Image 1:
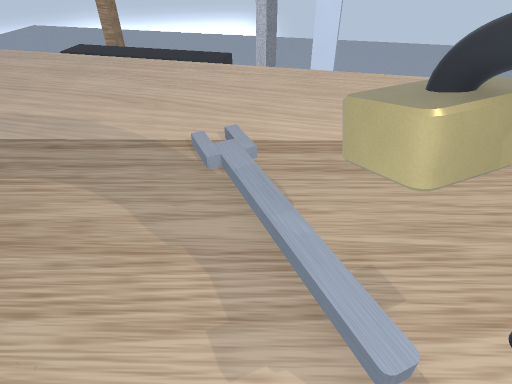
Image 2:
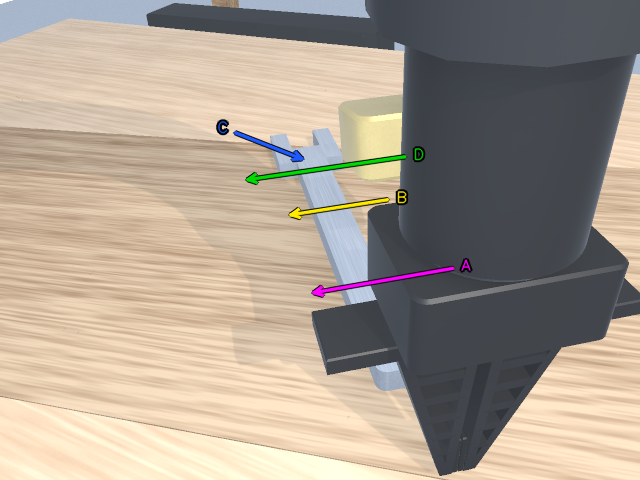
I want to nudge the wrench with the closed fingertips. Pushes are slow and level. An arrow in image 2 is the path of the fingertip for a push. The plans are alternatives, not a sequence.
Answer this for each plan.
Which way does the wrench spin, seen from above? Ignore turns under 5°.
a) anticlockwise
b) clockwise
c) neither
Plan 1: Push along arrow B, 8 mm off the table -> a
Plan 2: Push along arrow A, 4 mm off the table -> b
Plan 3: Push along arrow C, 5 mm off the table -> b
